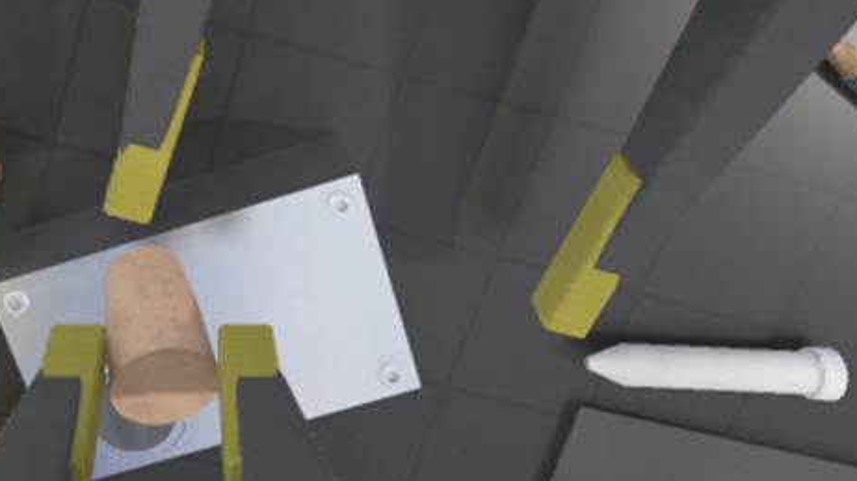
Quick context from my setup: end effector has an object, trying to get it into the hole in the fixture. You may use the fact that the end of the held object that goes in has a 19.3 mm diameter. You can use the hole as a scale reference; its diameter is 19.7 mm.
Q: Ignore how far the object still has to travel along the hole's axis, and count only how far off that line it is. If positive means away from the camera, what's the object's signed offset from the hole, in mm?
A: -39.2 mm
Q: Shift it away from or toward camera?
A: Away
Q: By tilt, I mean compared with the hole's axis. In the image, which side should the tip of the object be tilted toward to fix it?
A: Right
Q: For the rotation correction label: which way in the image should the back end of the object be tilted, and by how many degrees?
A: Left, 11°
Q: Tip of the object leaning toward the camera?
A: Yes
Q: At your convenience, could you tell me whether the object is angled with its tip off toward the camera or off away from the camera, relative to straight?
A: Toward
